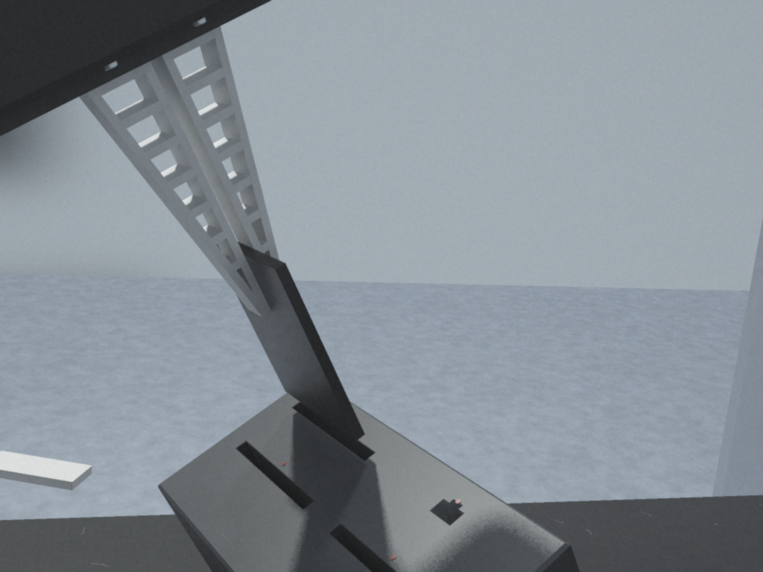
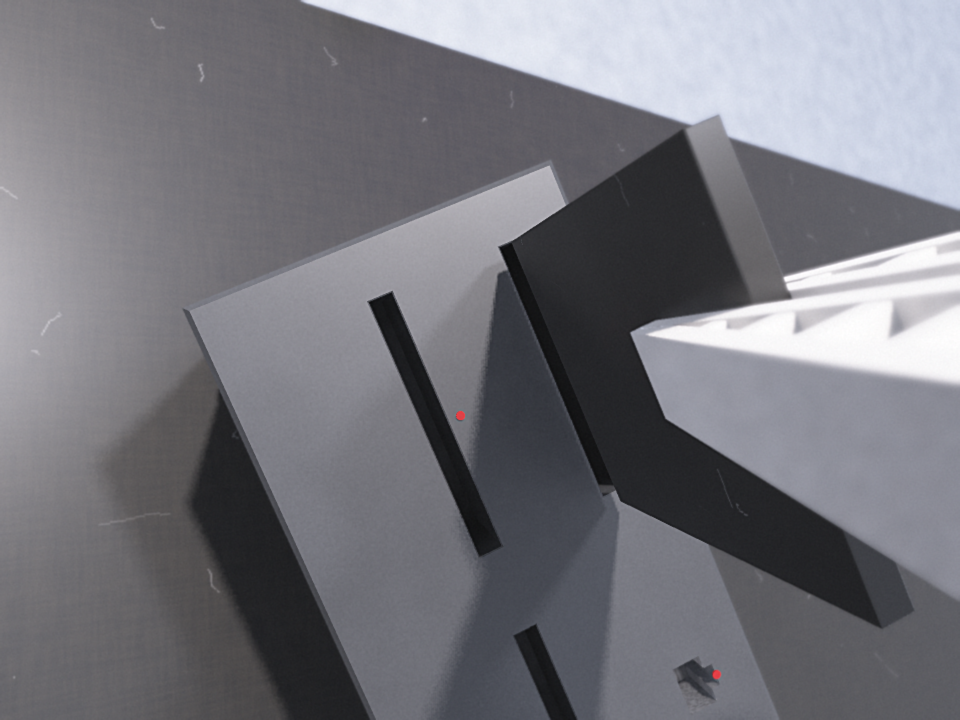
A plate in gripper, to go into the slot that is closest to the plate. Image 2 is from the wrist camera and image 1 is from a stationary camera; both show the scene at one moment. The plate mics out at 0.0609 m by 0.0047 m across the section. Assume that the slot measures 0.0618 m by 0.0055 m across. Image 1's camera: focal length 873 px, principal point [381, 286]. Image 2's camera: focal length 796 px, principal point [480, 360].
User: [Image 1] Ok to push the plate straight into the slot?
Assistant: Yes. It's lined up and straight, so guide it straight in.
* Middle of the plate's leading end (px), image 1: [322, 411]
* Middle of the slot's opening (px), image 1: [330, 428]
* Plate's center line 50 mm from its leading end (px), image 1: [277, 319]
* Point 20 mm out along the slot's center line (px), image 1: [314, 394]
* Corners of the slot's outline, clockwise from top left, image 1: [292, 407], [301, 400], [375, 452], [364, 460]
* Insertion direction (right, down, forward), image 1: [0.33, 0.81, 0.48]
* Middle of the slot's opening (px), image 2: [562, 368]
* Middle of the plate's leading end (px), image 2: [575, 368]
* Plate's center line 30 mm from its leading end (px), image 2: [626, 370]
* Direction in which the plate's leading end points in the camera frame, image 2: [-0.18, 0.00, 0.98]
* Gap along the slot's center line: 9.6 mm
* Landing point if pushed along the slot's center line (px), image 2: [562, 367]
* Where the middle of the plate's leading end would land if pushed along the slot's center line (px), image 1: [330, 428]
